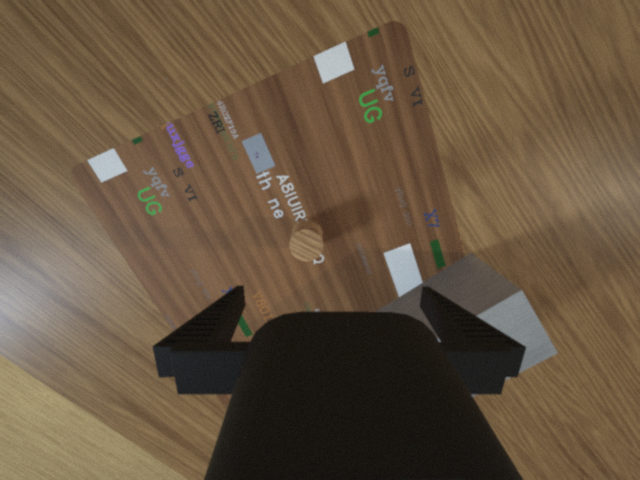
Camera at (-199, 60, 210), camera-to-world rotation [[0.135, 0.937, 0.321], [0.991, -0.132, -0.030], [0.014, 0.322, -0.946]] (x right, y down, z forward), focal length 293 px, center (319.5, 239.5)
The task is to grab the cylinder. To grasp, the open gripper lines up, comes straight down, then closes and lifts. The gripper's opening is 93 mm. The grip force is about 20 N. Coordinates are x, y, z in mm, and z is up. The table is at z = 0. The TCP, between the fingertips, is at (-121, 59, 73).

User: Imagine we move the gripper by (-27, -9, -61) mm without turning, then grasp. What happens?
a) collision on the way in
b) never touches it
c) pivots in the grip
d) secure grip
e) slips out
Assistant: e
